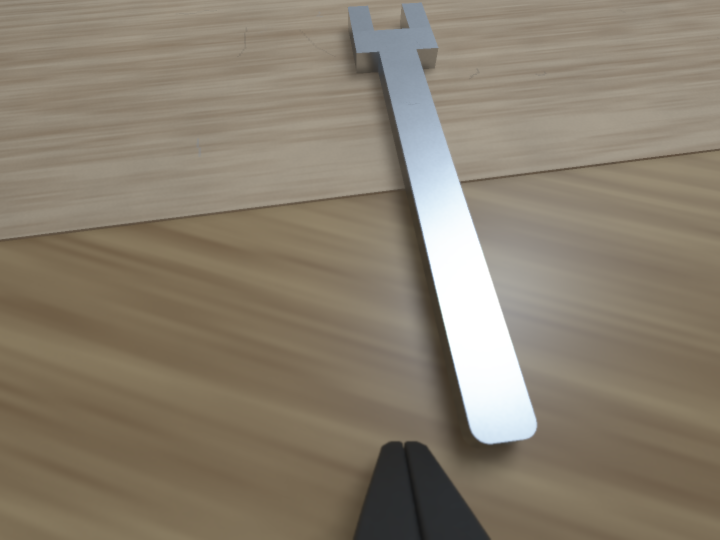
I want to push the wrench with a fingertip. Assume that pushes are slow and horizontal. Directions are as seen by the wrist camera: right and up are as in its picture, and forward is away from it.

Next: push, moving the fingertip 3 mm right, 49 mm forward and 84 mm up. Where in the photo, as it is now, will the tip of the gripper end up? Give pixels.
[395, 135]

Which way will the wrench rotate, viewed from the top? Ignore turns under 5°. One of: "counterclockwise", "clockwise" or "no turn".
no turn
